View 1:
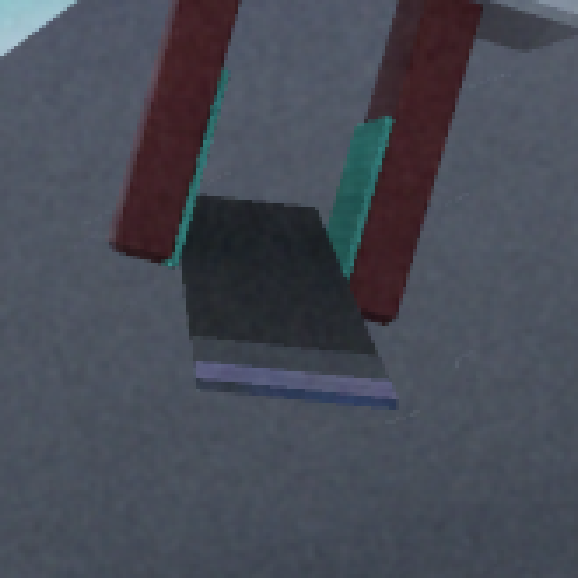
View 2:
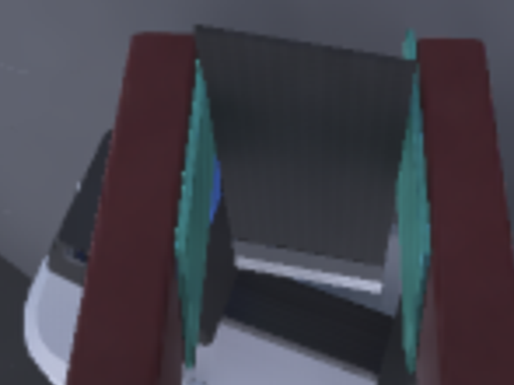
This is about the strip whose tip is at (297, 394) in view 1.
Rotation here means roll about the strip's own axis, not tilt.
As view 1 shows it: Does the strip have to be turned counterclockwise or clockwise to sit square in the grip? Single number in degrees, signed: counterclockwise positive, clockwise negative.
-9
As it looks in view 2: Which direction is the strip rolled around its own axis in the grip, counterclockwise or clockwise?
Clockwise
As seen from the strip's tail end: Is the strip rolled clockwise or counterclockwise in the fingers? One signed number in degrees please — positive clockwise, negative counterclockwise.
+9
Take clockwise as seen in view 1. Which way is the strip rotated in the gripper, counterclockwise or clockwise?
Counterclockwise
